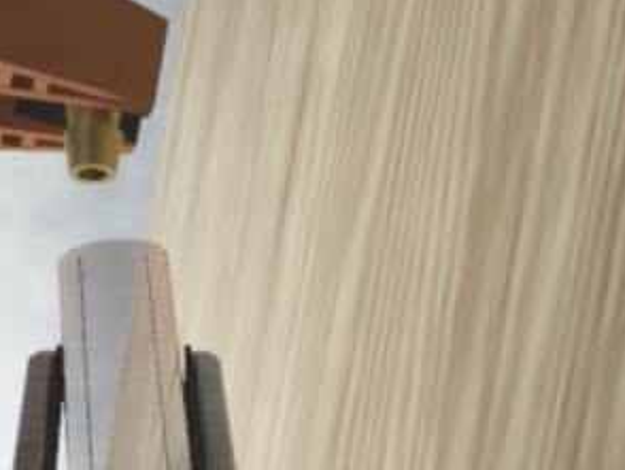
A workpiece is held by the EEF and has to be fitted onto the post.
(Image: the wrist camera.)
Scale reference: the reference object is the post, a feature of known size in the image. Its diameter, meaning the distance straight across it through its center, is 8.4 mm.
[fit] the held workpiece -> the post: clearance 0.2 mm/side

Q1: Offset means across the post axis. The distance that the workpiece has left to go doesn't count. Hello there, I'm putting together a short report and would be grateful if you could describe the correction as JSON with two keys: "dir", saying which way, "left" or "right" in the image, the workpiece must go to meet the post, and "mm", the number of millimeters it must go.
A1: {"dir": "left", "mm": 2.9}
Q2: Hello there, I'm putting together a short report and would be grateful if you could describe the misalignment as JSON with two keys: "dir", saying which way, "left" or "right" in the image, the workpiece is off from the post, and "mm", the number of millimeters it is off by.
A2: {"dir": "right", "mm": 2.9}
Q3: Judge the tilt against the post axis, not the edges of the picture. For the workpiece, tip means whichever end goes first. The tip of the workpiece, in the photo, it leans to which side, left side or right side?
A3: left
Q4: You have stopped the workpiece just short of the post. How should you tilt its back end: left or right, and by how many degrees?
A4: Left, 5°
